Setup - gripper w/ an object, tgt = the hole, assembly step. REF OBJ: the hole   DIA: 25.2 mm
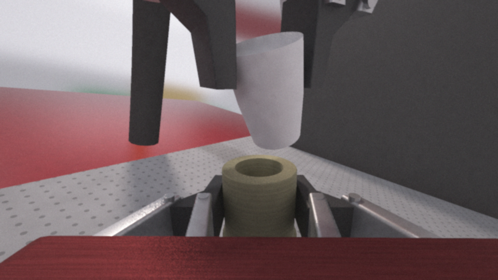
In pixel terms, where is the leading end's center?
(275, 134)
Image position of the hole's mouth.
(259, 166)
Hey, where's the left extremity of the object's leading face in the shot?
(252, 137)
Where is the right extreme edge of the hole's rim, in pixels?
(283, 166)
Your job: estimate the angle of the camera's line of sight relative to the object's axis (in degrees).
54.5°
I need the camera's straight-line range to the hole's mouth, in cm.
10.1 cm
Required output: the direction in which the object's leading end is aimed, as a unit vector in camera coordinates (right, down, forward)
[0.21, 0.79, 0.58]
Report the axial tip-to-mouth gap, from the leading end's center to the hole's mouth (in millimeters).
20.0 mm
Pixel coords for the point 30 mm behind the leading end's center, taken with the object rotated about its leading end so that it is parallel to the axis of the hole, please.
(277, 59)
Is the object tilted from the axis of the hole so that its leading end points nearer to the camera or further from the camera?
further
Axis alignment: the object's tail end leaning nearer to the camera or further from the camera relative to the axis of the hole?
nearer
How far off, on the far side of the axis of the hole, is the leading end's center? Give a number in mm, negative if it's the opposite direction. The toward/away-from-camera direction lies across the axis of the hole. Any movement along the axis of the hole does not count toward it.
-12.6
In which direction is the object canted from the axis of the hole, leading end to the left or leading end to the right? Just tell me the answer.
right
